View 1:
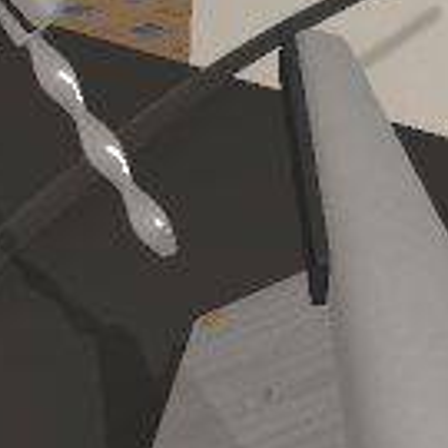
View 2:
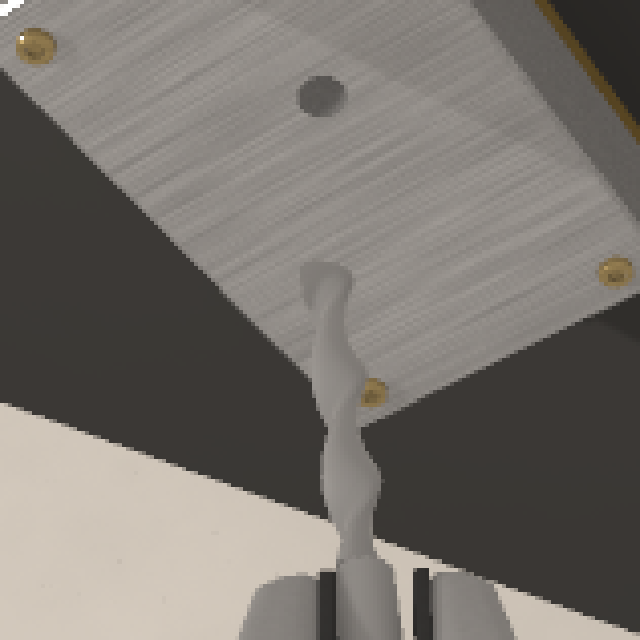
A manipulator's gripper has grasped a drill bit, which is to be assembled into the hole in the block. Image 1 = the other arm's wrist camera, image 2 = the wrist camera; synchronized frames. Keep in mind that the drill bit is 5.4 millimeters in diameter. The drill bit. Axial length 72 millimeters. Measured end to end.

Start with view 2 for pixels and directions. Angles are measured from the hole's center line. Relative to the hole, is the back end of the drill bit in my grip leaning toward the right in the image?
Yes
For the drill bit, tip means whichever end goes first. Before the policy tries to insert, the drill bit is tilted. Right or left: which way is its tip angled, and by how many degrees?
Left, 4 degrees
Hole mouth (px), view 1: [256, 399]
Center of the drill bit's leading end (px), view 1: [168, 251]
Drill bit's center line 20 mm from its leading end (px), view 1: [100, 145]
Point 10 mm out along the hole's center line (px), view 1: [226, 350]
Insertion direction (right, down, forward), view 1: [0.50, 0.86, 0.08]
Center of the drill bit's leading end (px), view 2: [326, 270]
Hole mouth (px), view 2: [322, 96]
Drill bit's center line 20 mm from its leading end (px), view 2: [343, 411]
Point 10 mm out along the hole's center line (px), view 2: [323, 152]
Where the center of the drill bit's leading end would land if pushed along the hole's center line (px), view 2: [322, 97]
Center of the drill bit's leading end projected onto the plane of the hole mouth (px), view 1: [256, 399]
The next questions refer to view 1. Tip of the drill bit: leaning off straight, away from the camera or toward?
Toward
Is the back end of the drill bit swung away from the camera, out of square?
Yes
